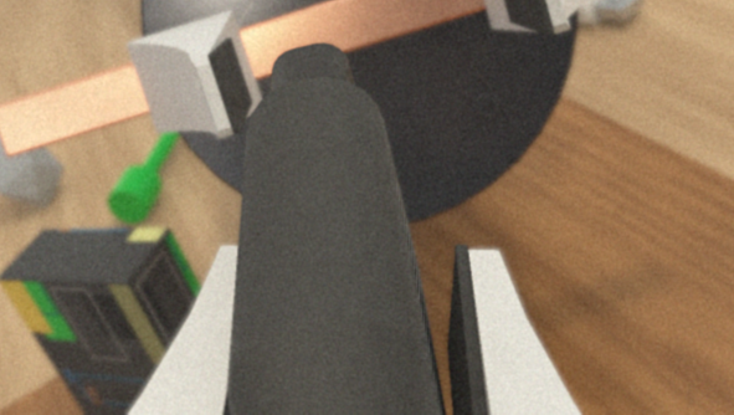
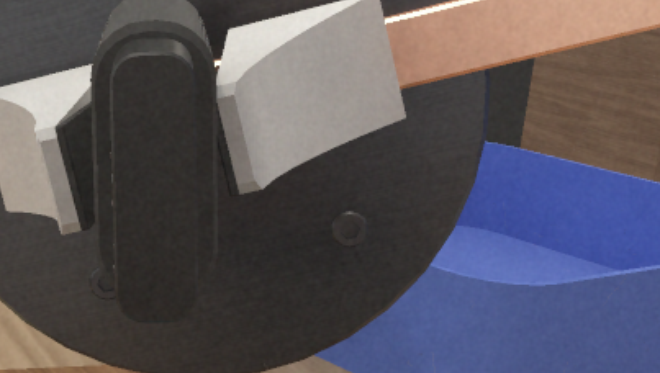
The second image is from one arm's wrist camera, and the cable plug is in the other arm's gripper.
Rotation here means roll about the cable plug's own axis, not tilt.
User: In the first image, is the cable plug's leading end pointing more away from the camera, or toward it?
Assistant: away

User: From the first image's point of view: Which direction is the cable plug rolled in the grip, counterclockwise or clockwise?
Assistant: counterclockwise

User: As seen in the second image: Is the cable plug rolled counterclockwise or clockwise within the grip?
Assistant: clockwise

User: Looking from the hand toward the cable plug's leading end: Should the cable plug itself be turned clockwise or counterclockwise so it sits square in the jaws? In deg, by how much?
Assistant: 13° clockwise

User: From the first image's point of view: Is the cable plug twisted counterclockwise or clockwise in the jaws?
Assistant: counterclockwise
